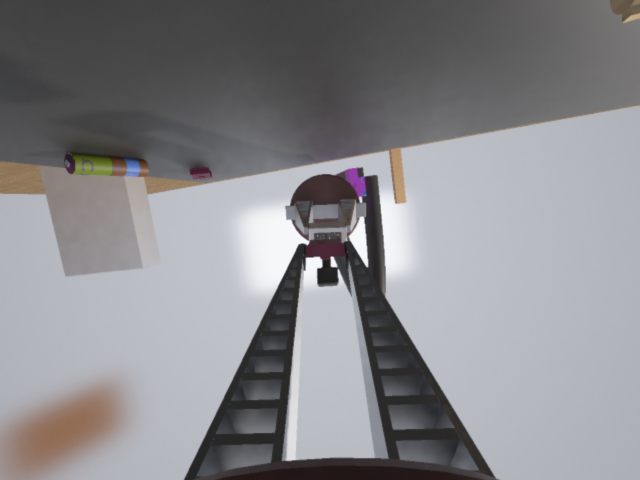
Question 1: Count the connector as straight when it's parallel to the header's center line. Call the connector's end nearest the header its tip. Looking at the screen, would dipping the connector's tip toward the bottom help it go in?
No

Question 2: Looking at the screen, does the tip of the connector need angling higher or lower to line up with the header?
Higher

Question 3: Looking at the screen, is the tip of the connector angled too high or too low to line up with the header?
Too low

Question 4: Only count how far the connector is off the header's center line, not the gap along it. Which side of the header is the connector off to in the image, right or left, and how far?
Left, 2.1 mm
